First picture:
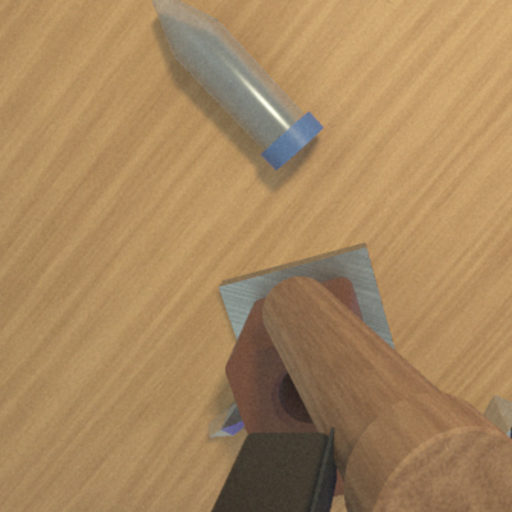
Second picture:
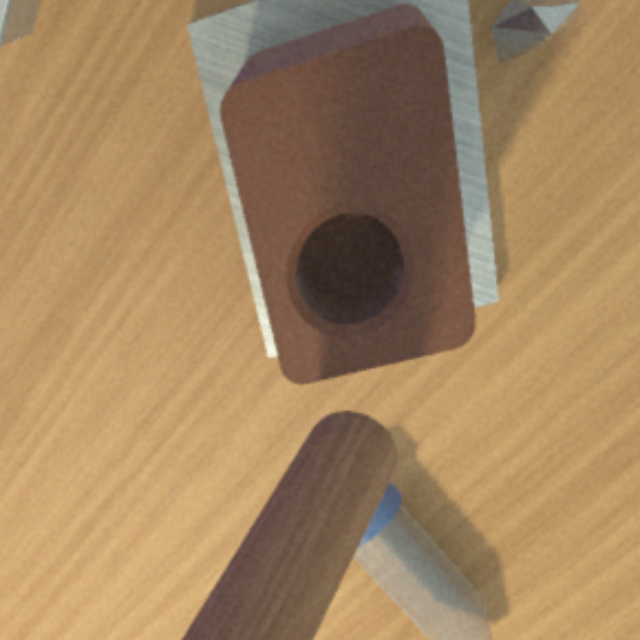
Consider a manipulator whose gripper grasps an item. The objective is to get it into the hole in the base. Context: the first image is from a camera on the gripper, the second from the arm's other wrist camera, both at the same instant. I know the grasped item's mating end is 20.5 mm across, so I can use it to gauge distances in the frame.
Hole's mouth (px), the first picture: (312, 396)
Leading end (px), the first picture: (297, 310)
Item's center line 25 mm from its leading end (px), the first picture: (316, 334)
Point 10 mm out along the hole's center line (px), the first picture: (310, 413)
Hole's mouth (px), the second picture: (349, 273)
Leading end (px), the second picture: (351, 453)
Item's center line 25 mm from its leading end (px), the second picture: (317, 516)
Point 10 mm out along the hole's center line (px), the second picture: (349, 288)
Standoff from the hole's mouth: 11.5 mm
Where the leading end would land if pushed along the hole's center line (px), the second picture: (351, 432)
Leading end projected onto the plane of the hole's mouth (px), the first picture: (301, 296)
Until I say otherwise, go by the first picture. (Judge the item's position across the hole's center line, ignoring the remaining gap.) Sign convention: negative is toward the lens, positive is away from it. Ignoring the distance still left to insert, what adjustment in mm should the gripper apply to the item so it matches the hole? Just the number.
33.6
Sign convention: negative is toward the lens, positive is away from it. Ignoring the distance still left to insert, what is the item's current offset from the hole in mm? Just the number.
-33.6
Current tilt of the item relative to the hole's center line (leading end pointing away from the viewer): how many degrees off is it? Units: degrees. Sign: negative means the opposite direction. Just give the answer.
+9.2
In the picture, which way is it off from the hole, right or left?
left
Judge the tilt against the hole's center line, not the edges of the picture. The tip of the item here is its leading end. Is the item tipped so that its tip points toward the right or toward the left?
Its tip points toward the left.
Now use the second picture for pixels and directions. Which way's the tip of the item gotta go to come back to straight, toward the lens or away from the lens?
Away
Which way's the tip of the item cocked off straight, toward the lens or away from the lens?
Toward
